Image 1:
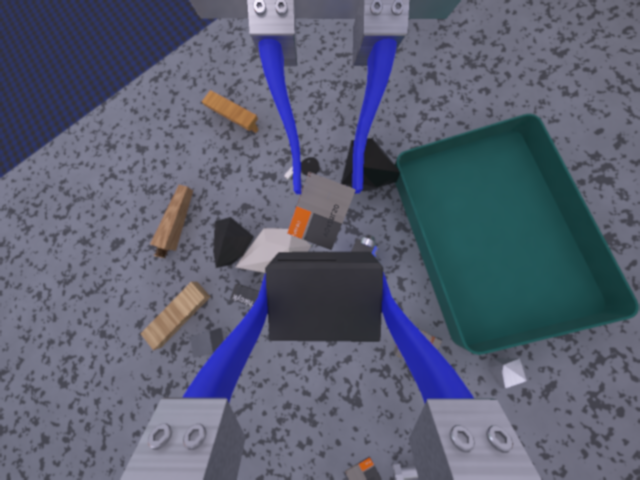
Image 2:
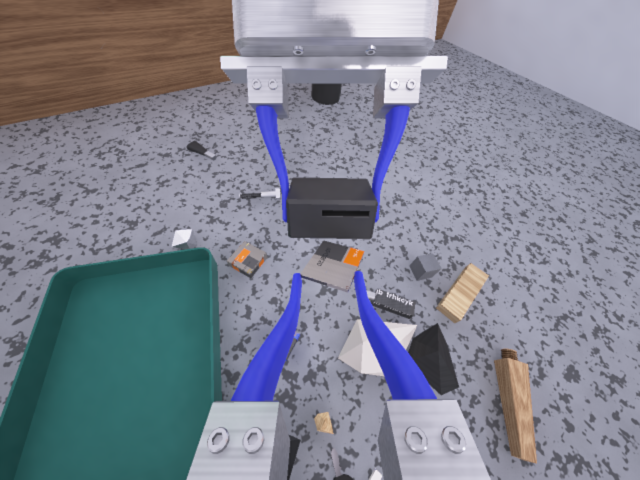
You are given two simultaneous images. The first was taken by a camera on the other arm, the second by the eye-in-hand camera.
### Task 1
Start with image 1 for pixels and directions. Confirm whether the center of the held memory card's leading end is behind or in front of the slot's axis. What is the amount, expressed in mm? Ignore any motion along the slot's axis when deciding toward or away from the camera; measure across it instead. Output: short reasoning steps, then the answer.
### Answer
Image 1: leading end at (309, 241), slot at (306, 259)
Image 2: leading end at (343, 246), slot at (345, 213)
Let g be the gap along the axis, d the offset away from image 1's camera, and s the offset to the right in image 1
s ≈ 1.5 mm
In image 1 it looks 9.1 mm out along the axis: 0.97 g + 0.26 d = 9.1
In image 2 it looks 18.1 mm out along the axis: 0.48 g + 0.87 d - 0.14 s = 18.1
Solving: g = 4.4 mm, d = 18.6 mm
=> 18.6 mm behind

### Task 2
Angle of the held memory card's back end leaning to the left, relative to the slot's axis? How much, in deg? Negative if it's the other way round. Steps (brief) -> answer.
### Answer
Leading end at (309, 241)
30 mm back along its center line: (330, 184)
If it were straight, that would be at (308, 180)
The difference has a component of 22.4 px to the right
At about 2.07 px/mm, that's 22.4 / 2.07 = 10.8 mm
Its back end leans asin(10.8 / 30) = 21° that way, so its leading end points to the left
=> -21

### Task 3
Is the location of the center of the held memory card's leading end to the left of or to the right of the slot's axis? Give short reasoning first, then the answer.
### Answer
Leading end at (309, 241), slot at (306, 259)
Gap along the axis ≈ 4.4 mm
Pushed straight in, it lands at (309, 250)
Its miss has a component of 3.2 px to the right
Scale that way ≈ 2.11 px/mm
Offset = 3.2 / 2.11 = 1.5 mm
=> right

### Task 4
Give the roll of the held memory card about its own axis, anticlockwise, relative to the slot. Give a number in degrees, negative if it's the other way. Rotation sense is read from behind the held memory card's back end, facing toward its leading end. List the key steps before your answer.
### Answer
Across its leading end, its midline runs from (287, 233) to (331, 250)
Matched to the slot, that would run from (287, 233) to (331, 249)
So it's rolled about 2° clockwise
=> -2

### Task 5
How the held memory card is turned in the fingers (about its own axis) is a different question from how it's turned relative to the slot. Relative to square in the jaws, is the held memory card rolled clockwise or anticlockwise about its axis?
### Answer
clockwise

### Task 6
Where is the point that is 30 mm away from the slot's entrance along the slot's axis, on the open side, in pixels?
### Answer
(304, 189)

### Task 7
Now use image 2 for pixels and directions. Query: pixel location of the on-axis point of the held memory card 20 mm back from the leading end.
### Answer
(331, 268)

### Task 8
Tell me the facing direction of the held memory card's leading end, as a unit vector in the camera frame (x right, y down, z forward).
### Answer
[0.38, -0.52, 0.77]

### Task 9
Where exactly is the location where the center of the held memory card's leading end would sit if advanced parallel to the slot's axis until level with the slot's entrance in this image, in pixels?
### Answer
(342, 242)

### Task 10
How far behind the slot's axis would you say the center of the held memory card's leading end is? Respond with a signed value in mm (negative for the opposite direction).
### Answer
18.3

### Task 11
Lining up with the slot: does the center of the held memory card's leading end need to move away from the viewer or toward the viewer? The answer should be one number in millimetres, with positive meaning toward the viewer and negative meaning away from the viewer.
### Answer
18.3
